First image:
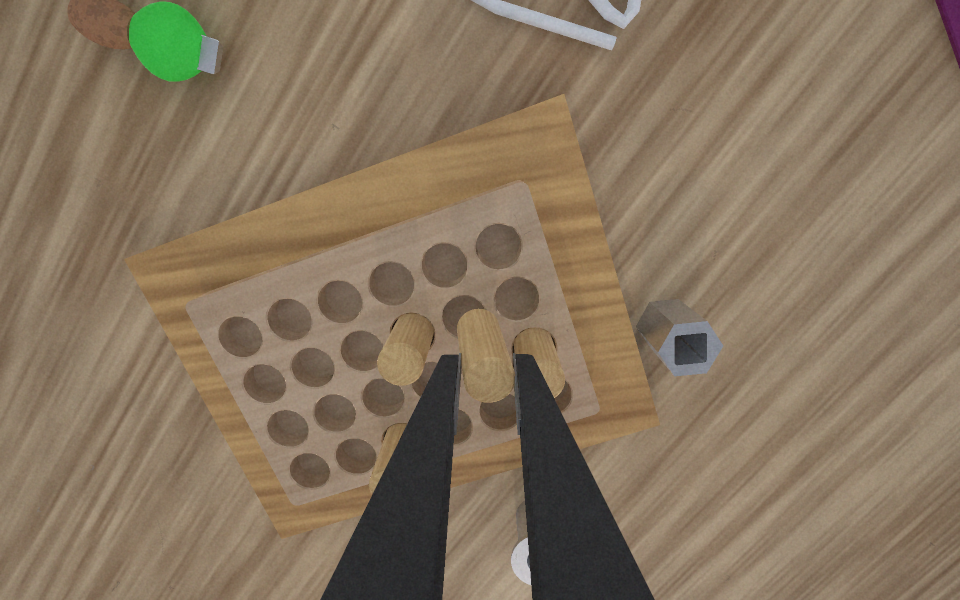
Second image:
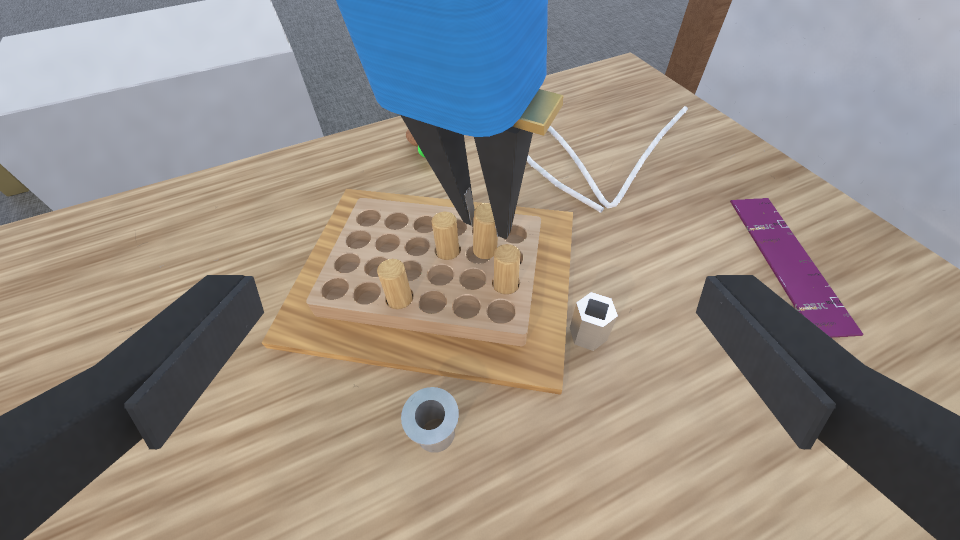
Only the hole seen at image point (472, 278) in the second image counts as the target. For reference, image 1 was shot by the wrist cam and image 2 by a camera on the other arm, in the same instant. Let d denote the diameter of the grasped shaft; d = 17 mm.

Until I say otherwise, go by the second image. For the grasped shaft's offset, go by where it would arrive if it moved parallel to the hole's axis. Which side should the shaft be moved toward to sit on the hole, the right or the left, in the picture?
left

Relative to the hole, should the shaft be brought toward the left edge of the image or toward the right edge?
It should be brought toward the left edge.

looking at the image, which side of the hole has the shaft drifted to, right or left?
right

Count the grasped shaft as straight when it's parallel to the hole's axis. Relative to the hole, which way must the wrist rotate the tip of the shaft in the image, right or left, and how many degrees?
Right, 3 degrees

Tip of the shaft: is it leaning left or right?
Left.

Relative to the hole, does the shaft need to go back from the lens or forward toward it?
Forward toward the lens, 19 mm.

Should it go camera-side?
Yes.

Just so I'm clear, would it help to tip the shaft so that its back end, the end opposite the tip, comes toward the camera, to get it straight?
No
